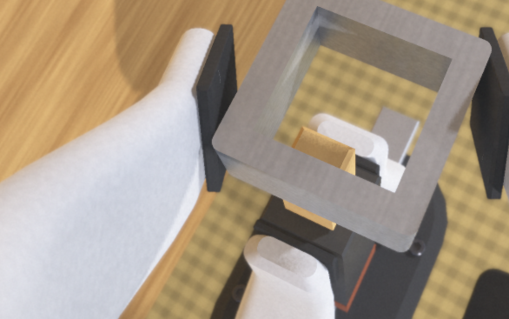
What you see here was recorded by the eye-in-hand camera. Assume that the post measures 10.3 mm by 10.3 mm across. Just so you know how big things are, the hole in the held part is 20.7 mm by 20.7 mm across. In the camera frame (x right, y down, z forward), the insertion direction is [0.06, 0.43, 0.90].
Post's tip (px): [315, 161]
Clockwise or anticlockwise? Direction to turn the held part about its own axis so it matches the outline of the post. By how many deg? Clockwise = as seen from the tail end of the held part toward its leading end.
0.8° clockwise
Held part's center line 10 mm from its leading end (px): [353, 103]
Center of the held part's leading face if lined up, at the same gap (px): [310, 130]
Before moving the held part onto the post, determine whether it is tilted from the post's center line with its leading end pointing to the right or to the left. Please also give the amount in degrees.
0.2° left
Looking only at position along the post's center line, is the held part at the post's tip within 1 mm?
No
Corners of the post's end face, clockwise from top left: [303, 129], [349, 149], [327, 193], [281, 172]
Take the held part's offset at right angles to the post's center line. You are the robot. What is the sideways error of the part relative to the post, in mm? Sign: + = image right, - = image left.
+6.5 mm
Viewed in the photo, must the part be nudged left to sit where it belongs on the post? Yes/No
Yes
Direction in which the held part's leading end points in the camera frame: [0.05, 0.38, 0.92]
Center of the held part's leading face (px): [353, 125]
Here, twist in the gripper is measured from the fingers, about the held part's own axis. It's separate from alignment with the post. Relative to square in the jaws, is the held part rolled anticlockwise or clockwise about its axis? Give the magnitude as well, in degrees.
23.0° clockwise
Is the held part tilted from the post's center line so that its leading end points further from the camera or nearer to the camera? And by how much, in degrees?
3.1° further
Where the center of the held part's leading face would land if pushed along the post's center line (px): [353, 156]
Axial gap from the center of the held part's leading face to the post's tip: 14.2 mm
